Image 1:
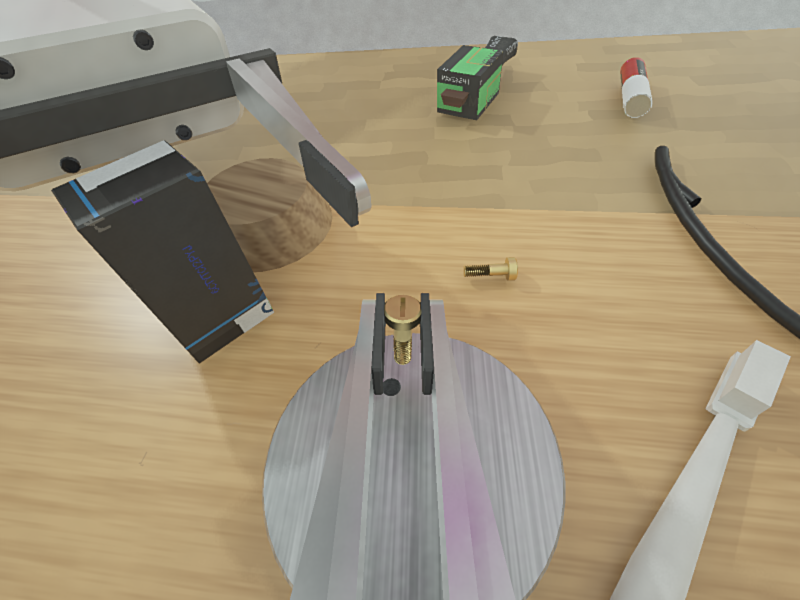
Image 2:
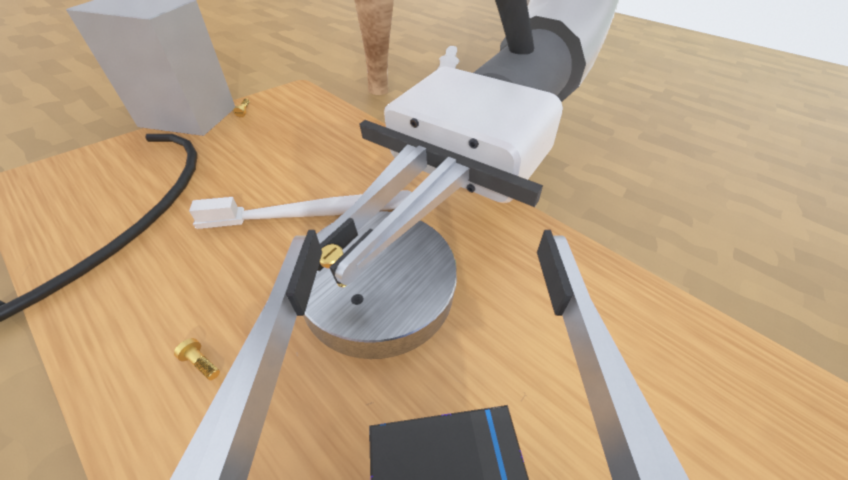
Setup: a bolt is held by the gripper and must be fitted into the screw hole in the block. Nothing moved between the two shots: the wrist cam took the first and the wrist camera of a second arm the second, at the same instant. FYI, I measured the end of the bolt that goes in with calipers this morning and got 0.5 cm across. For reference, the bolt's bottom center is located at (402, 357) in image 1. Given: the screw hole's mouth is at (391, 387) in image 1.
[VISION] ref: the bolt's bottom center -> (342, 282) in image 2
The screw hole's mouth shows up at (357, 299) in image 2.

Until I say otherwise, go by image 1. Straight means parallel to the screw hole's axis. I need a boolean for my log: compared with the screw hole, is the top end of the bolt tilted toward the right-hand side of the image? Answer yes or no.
yes

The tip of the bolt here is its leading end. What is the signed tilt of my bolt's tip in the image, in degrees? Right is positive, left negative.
-4°

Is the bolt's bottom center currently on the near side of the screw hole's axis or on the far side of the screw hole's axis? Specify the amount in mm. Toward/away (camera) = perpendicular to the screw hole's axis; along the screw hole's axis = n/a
far side, 2.0 mm

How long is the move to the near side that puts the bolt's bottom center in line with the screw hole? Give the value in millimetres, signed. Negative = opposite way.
2.0

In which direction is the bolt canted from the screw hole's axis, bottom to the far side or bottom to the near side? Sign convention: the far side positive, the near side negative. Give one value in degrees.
-5
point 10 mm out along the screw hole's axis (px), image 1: (388, 370)
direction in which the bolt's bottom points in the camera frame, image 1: [0.00, 0.70, 0.71]
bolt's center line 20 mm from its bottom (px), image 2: (330, 254)
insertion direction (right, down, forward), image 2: [-0.06, 0.68, 0.73]
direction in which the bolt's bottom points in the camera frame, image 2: [0.05, 0.65, 0.76]
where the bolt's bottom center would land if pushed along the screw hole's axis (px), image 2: (346, 298)
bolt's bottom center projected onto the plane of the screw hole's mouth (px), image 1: (405, 378)
